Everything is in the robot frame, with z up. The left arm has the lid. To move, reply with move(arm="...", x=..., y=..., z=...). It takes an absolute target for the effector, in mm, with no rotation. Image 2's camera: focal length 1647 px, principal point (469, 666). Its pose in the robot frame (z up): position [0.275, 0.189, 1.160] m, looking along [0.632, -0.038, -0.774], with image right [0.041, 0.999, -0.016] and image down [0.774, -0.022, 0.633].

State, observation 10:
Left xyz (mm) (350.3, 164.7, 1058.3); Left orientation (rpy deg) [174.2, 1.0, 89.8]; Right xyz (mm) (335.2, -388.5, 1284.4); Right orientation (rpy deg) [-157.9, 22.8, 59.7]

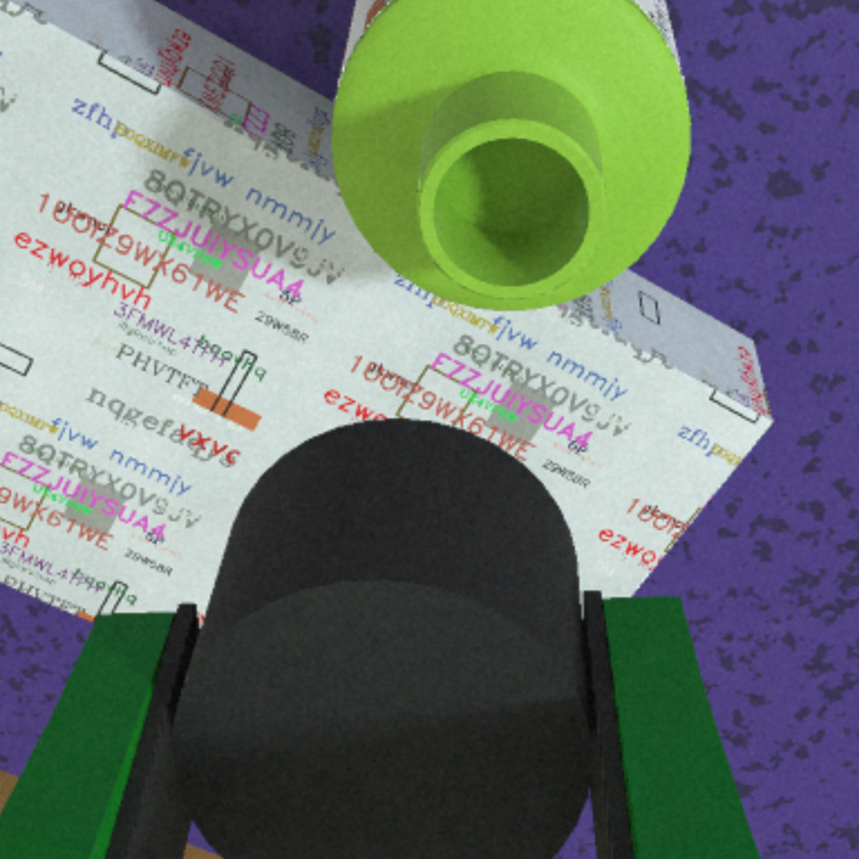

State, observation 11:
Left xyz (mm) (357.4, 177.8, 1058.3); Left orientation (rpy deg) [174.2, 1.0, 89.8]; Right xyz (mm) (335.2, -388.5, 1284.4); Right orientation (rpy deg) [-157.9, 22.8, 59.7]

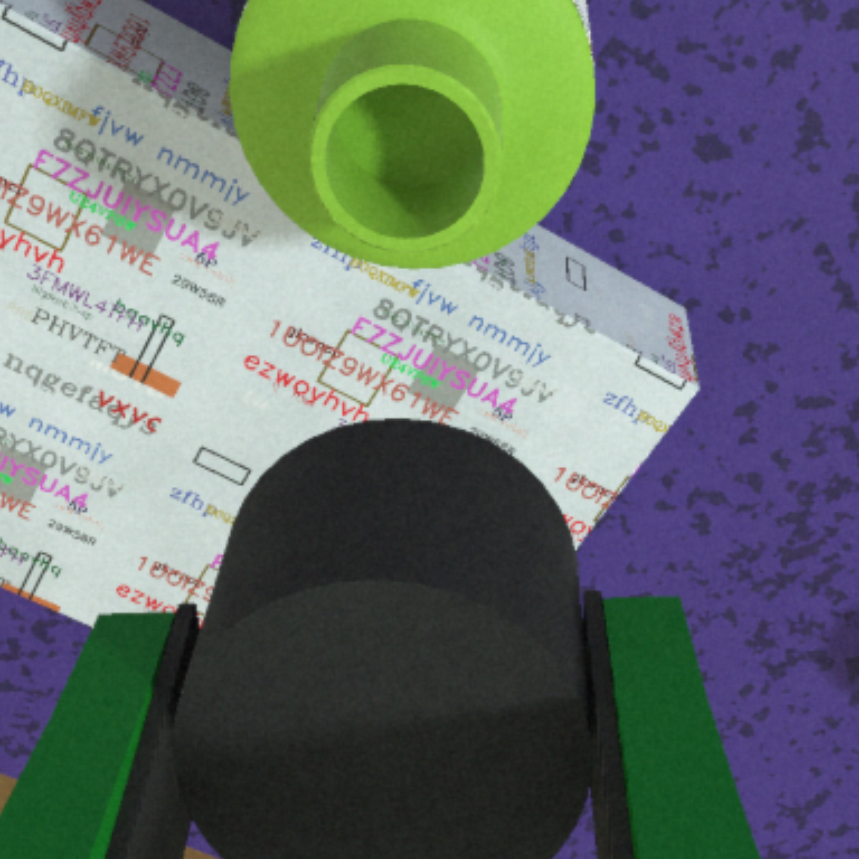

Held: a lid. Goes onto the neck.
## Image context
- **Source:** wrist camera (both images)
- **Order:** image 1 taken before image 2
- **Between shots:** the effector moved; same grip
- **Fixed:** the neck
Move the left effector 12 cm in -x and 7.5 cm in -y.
move(arm="left", x=237.4, y=102.8, z=1058.3)
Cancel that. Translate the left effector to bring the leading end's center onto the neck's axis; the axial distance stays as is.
move(arm="left", x=355.2, y=174.3, z=1058.3)
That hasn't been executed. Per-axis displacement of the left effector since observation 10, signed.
(7.1, 13.1, 0.0)
